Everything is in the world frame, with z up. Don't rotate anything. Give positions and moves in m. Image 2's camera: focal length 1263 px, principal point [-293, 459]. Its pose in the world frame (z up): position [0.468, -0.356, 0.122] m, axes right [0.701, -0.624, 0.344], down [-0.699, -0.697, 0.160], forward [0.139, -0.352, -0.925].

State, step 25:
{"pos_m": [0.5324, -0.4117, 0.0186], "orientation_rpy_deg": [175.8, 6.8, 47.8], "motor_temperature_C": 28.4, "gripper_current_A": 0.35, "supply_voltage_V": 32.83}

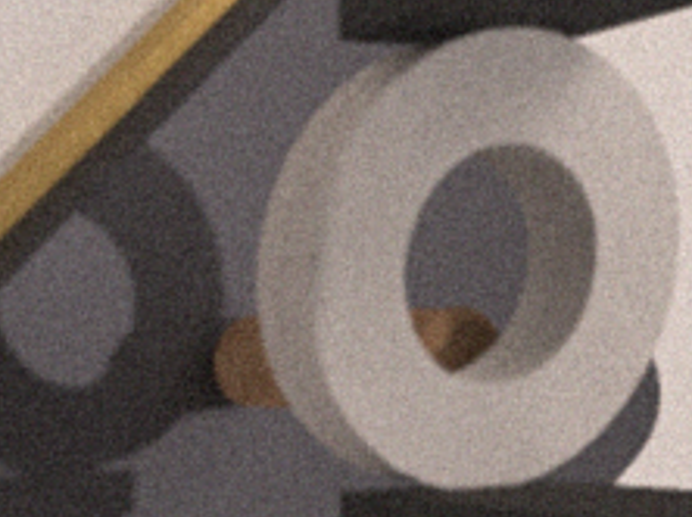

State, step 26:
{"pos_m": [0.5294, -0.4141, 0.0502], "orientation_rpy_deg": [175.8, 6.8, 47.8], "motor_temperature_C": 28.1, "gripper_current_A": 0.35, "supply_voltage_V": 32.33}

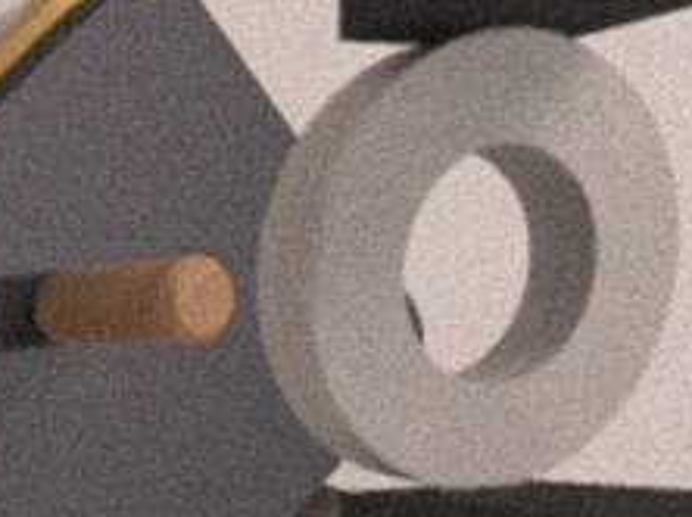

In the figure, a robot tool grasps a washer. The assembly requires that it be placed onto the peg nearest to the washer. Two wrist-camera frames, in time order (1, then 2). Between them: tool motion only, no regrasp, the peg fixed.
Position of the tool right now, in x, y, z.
[0.5294, -0.4141, 0.0502]
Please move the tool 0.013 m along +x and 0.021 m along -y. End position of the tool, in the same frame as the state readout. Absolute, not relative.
[0.5424, -0.4351, 0.0502]
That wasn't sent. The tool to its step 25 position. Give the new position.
[0.5324, -0.4117, 0.0186]
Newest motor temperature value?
28.1 C
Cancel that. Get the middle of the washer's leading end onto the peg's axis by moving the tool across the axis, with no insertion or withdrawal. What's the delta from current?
[0.0023, -0.0036, 0.0004]
